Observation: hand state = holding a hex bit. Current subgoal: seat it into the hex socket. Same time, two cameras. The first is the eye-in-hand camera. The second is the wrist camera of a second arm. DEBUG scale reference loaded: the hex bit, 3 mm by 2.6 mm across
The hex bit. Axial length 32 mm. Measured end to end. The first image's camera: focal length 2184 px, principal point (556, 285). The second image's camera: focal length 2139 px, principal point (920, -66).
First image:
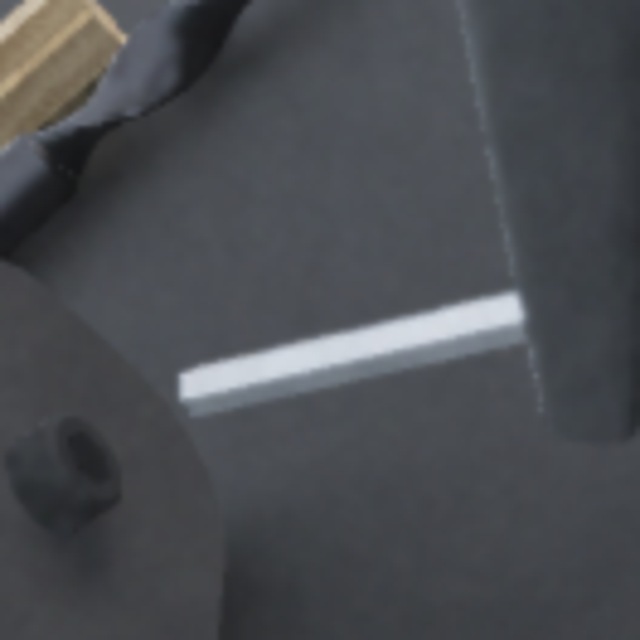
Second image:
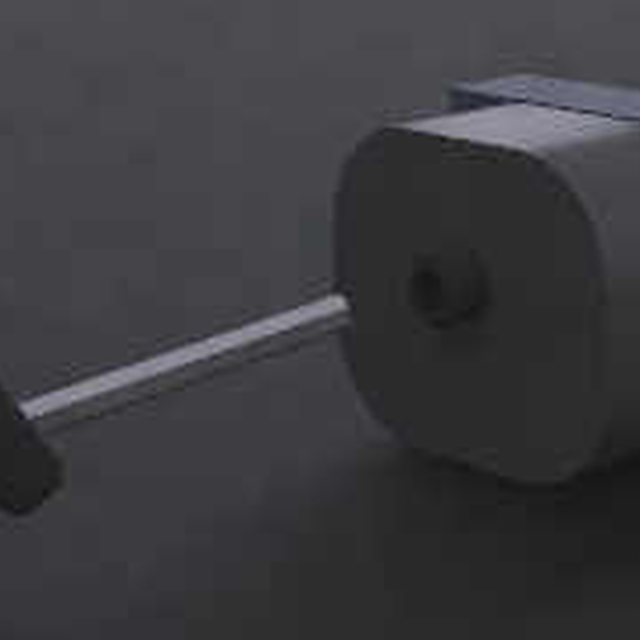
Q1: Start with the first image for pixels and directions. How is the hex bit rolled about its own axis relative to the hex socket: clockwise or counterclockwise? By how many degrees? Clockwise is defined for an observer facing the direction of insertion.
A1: Unclear from this view: probably between 24 degrees clockwise and 4 degrees counterclockwise. A closer look or another angle would help.
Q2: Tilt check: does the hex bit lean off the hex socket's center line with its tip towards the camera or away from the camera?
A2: away
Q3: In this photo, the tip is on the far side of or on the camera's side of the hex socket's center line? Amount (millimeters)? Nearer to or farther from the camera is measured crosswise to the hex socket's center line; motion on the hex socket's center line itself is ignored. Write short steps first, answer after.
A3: The first image: tip at (192, 392), hex socket at (89, 457)
The second image: tip at (345, 310), hex socket at (430, 290)
Let g be the gap along the axis, d the offset away from the first image's camera, and s the offset downward in the first image
s ≈ 0.1 mm
In the first image it looks 7.0 mm out along the axis: 0.87 g + 0.5 d = 7.0
In the second image it looks 6.8 mm out along the axis: 0.8 g - 0.4 d + 0.45 s = 6.8
Solving: g = 8.3 mm, d = -0.4 mm
Answer: camera's side, 0.4 mm
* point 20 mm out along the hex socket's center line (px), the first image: (349, 292)
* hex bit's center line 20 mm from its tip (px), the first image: (488, 323)
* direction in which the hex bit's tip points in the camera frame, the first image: [-0.88, 0.21, 0.42]
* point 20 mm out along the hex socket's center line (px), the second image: (221, 347)
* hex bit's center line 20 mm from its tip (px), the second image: (94, 398)
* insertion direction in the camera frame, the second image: [0.62, -0.09, 0.78]
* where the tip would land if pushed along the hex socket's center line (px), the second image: (427, 288)
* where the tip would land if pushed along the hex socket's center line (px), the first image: (87, 460)
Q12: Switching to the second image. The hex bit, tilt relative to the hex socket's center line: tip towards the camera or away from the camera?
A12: towards
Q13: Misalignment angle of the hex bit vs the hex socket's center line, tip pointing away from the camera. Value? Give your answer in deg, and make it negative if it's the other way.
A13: -18
